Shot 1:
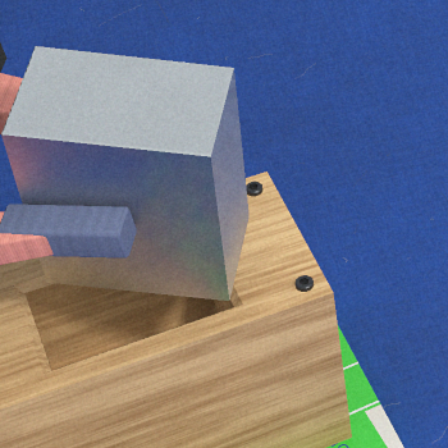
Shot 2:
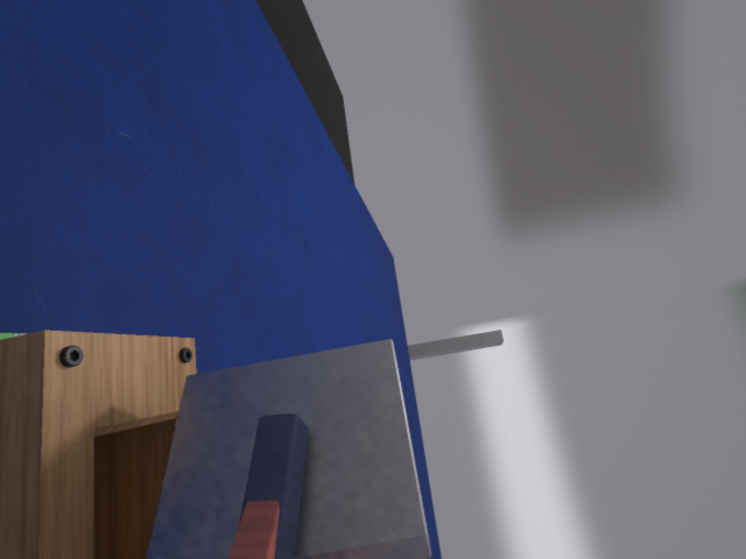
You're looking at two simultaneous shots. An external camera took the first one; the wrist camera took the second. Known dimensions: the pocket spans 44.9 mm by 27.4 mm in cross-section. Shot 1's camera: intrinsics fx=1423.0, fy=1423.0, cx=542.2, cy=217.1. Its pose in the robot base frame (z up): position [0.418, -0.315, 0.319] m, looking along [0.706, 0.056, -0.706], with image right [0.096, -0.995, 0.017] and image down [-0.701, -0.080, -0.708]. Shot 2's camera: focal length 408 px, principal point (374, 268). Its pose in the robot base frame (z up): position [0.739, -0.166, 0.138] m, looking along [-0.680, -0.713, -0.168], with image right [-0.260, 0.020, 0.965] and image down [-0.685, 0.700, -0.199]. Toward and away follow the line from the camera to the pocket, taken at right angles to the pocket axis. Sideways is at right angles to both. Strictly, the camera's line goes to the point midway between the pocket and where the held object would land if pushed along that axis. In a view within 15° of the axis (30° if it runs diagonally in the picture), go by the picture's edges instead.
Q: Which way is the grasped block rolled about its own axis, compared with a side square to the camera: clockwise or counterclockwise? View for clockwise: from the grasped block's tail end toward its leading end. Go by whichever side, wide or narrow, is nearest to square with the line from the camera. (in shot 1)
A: clockwise
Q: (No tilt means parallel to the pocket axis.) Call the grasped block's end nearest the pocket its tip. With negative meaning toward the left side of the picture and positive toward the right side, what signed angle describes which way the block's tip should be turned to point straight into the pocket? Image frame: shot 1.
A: +2°
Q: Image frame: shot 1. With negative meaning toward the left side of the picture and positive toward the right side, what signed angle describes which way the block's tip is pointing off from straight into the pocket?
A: -2°
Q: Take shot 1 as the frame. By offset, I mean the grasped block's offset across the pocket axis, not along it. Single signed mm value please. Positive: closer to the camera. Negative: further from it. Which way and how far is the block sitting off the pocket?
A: -1
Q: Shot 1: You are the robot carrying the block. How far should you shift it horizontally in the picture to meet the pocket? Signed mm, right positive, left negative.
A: -8 mm
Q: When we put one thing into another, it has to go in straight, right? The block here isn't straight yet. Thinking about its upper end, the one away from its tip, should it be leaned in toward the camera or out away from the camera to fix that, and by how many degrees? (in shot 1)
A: Out away from the camera, 9 degrees.
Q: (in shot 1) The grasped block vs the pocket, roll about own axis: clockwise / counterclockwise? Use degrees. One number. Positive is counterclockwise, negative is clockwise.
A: -30
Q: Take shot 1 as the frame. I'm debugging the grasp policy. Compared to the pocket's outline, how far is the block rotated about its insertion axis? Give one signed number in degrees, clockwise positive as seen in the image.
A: 30°
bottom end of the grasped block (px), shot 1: (150, 249)
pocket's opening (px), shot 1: (127, 295)
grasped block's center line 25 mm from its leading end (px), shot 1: (137, 184)
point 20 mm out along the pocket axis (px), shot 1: (111, 238)
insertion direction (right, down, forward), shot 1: [-0.02, 0.71, 0.71]
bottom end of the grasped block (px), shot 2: (192, 480)
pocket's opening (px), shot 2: (149, 521)
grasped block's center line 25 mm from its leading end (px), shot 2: (293, 462)
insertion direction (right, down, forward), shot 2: [-0.97, 0.20, 0.17]
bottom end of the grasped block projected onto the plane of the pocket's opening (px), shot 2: (147, 485)
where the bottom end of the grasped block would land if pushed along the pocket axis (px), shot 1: (159, 284)
